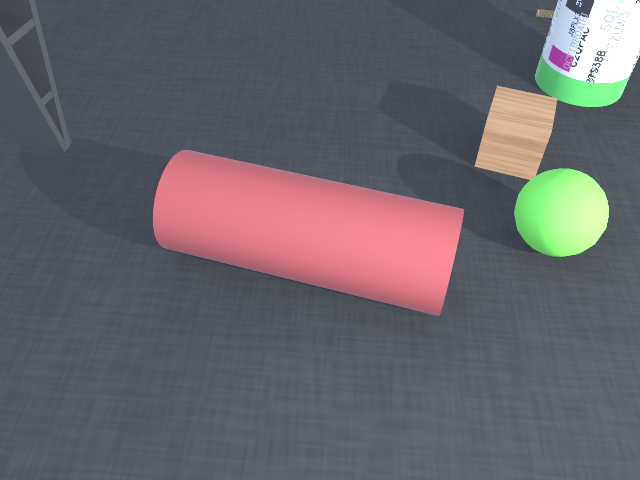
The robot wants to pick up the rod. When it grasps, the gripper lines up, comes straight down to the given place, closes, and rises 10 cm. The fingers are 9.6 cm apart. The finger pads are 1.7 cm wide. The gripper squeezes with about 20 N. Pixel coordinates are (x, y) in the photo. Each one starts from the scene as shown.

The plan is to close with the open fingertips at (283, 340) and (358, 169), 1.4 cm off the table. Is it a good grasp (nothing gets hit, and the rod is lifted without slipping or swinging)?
Yes

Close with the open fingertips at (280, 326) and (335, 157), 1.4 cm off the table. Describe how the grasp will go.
It's held firmly, and lifts cleanly.

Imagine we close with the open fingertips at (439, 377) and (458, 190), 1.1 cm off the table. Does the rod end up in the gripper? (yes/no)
yes

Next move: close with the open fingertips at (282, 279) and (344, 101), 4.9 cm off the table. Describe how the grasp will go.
The fingers miss it, and close on air.

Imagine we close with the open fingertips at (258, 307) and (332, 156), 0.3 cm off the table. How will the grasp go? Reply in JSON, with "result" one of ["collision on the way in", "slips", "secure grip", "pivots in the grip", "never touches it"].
{"result": "secure grip"}

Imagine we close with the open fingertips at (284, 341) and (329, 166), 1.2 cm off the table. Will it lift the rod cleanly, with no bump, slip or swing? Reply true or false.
true

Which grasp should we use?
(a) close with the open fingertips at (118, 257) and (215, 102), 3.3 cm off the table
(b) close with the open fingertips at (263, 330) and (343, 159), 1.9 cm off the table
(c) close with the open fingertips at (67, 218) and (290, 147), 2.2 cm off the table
(b)
